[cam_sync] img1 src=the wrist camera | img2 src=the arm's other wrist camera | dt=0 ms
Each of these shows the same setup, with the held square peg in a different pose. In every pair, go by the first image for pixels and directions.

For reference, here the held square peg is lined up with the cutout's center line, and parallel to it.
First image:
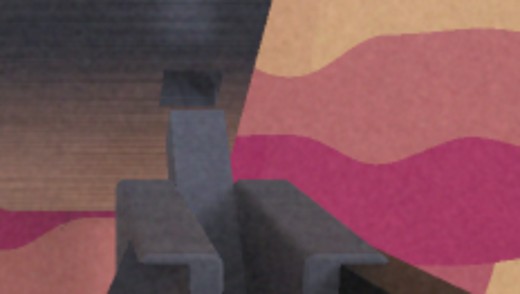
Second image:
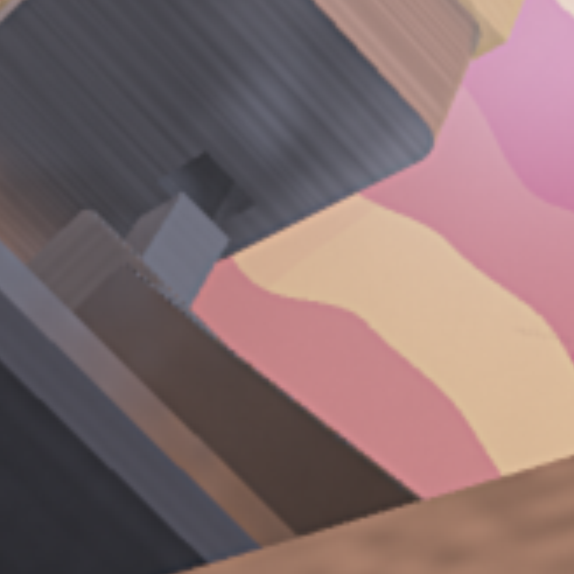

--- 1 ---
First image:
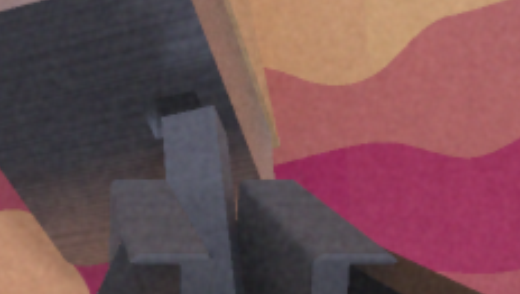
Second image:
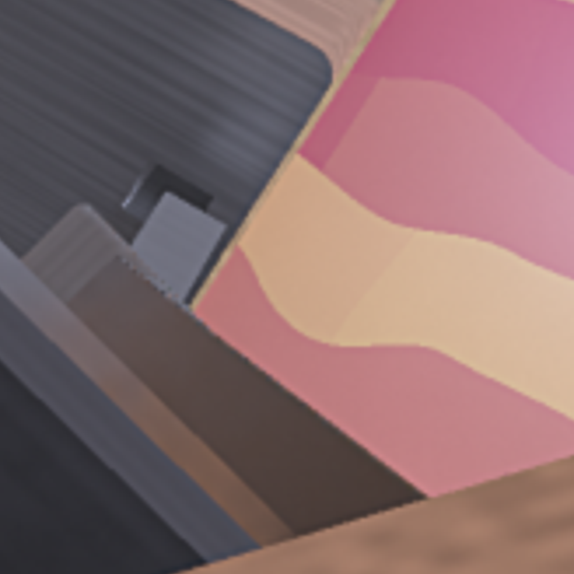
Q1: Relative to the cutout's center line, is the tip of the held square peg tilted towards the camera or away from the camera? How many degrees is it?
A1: towards, 5°

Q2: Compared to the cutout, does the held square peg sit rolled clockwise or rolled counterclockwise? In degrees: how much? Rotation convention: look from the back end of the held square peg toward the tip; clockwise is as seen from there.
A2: clockwise, 1°

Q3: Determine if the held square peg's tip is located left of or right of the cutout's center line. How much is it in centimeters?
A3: right, 0.33 cm
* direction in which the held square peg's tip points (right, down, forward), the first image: [0.00, -0.83, 0.55]

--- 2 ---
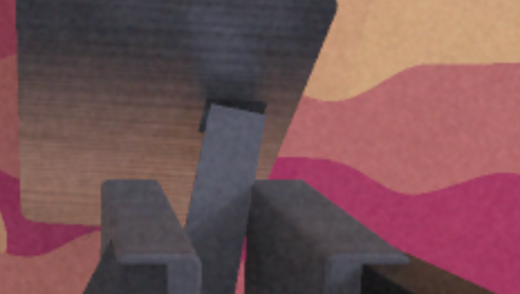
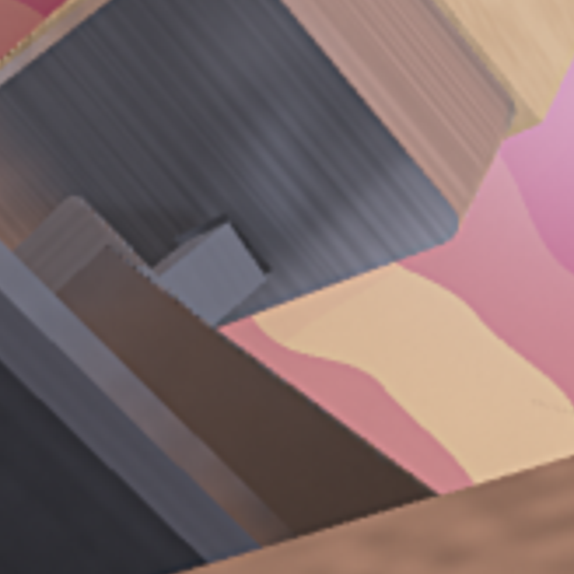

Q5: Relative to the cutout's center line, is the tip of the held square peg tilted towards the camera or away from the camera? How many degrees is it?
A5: towards, 3°

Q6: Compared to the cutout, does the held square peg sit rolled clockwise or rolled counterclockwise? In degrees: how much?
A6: counterclockwise, 2°

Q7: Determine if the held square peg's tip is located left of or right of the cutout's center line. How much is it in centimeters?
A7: right, 0.04 cm
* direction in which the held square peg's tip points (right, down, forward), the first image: [0.24, -0.87, 0.43]

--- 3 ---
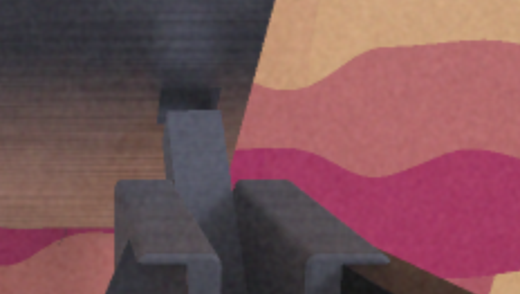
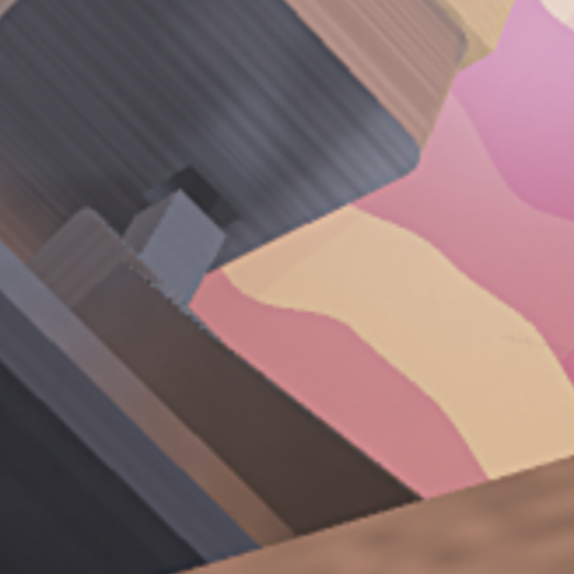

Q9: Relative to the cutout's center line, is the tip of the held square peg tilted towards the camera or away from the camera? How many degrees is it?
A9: 0°

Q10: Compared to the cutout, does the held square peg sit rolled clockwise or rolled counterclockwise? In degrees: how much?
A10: 0°

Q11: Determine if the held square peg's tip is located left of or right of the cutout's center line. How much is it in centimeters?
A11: right, 0.01 cm
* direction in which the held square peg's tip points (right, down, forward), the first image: [-0.02, -0.83, 0.56]

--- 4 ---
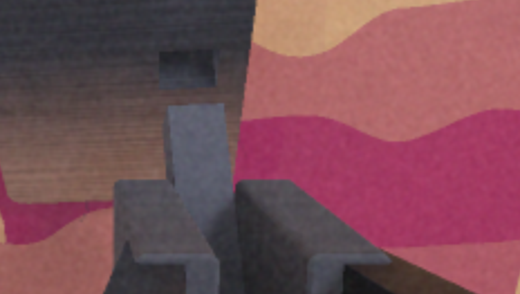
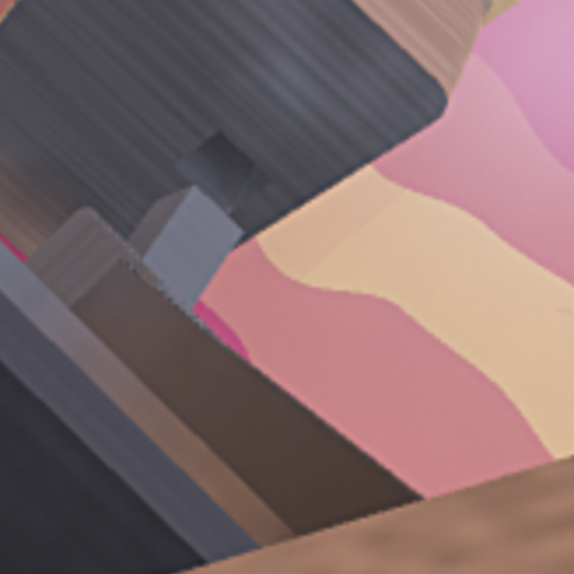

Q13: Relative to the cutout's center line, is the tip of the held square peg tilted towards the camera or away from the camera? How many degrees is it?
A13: towards, 14°

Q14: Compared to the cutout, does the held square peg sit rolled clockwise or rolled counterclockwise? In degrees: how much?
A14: clockwise, 5°

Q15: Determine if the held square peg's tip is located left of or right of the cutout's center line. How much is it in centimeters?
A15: left, 0.02 cm
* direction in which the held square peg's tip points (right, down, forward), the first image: [-0.04, -0.94, 0.34]
